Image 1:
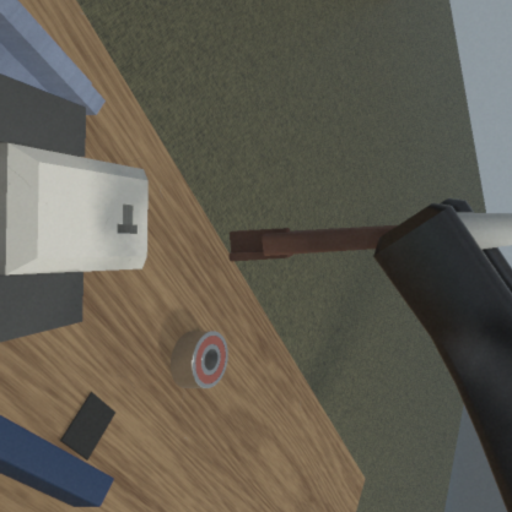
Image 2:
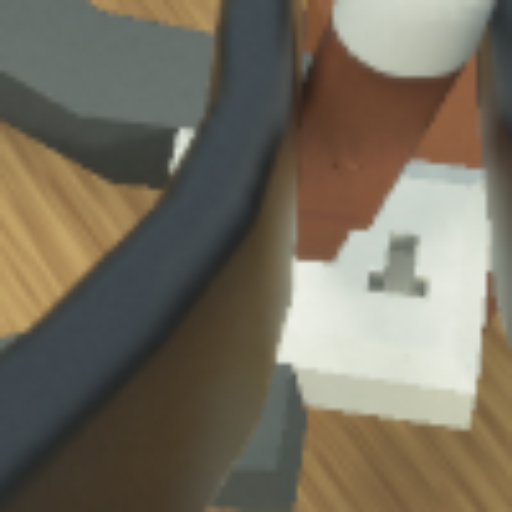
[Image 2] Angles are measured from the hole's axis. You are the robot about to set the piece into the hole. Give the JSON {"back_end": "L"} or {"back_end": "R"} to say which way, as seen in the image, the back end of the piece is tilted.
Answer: {"back_end": "R"}
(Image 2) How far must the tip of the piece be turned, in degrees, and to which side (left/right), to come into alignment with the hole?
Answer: 11 degrees, right
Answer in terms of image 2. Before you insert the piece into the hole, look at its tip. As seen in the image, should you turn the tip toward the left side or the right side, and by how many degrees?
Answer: The right side, 11 degrees
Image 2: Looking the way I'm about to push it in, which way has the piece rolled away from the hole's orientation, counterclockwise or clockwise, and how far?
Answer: Counterclockwise, 6°.
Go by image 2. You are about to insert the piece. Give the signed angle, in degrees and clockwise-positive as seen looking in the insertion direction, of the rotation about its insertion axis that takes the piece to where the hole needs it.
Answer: +6°
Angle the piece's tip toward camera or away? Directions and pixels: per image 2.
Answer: away
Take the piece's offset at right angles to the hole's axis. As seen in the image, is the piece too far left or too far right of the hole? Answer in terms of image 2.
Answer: Too far left
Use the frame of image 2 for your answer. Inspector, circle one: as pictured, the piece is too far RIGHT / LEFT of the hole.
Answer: Left
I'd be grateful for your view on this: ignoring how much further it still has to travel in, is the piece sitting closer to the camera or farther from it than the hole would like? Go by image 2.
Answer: closer
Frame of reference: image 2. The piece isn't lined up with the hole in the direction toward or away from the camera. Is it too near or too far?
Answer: Too near
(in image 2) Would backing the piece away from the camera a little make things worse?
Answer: No
